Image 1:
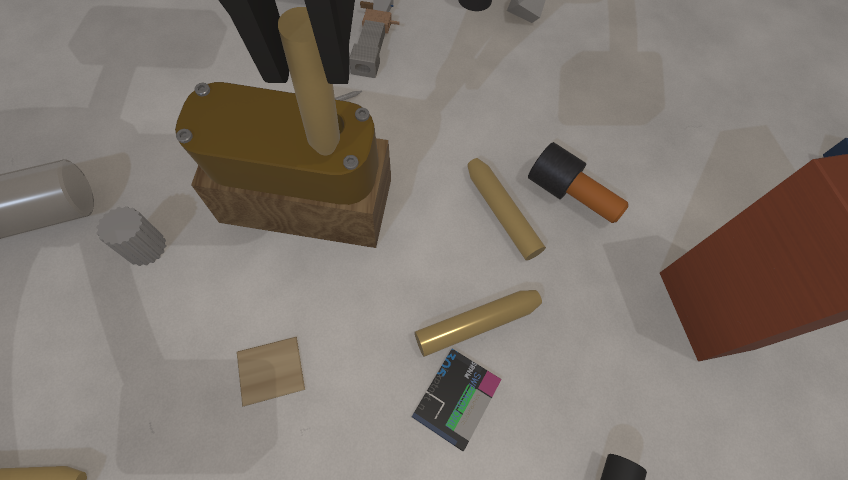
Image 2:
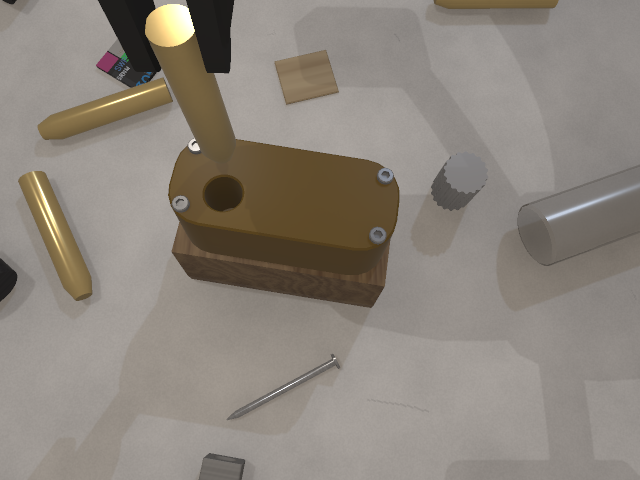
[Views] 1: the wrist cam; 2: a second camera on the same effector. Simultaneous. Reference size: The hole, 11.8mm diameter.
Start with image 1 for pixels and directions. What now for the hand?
Tilt the held peg's back end 3° left, pivoting on its tip. Shift the held peg 3.1 mm right and 11.2 mm to the far side. Then guide it straight in.
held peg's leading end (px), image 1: (325, 147)
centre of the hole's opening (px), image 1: (327, 124)
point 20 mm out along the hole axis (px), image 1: (318, 90)
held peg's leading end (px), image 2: (222, 153)
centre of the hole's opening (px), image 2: (223, 193)
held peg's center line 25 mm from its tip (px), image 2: (203, 108)
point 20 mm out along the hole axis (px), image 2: (213, 162)
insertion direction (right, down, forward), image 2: [-0.04, 0.34, 0.94]
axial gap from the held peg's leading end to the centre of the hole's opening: 3.6 mm
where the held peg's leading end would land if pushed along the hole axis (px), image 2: (223, 159)
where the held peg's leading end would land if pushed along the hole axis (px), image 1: (327, 152)
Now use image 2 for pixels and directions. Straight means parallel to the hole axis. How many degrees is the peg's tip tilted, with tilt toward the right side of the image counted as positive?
3°
